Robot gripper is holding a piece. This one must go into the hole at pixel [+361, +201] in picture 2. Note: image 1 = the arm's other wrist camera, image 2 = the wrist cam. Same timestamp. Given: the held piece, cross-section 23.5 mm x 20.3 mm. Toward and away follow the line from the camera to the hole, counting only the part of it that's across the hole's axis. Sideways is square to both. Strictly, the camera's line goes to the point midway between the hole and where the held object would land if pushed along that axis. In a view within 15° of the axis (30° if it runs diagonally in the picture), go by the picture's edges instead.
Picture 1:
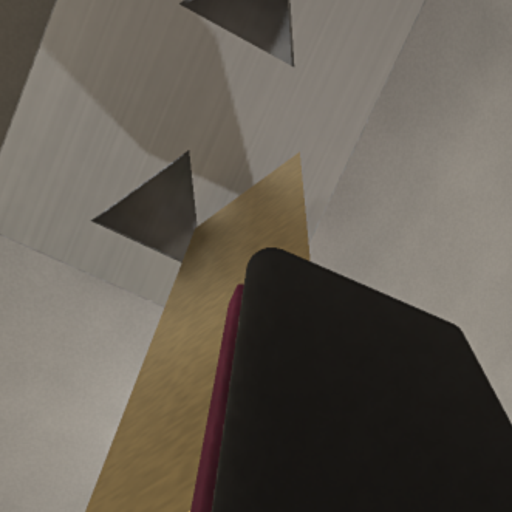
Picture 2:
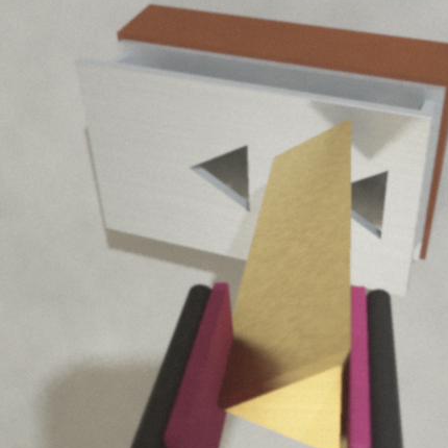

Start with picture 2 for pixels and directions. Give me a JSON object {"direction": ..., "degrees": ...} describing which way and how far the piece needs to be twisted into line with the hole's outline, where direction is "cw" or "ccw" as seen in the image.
{"direction": "cw", "degrees": 2.2}
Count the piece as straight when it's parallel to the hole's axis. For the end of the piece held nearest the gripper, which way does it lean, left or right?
right
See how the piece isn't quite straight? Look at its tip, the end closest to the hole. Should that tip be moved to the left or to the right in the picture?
Right
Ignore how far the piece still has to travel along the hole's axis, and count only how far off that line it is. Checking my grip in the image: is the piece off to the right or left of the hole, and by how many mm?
Left, 15.6 mm
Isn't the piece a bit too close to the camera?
Yes
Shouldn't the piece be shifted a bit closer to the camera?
No
